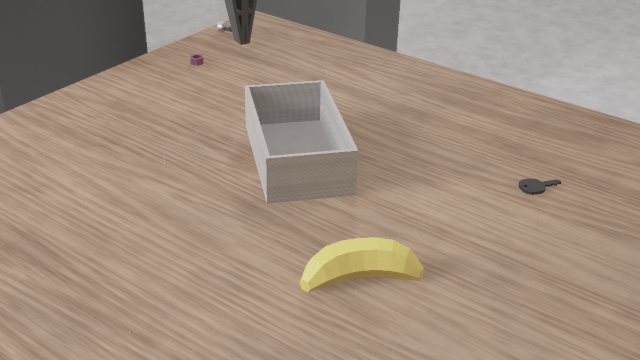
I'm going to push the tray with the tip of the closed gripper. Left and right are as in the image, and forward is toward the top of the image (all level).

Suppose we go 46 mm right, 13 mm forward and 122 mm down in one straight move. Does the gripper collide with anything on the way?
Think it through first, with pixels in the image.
Path of the gripper's tip: (242, 41) to (295, 158)
Height above the table: 149 mm to 27 mm
Nothing is in the way.
Answer: No
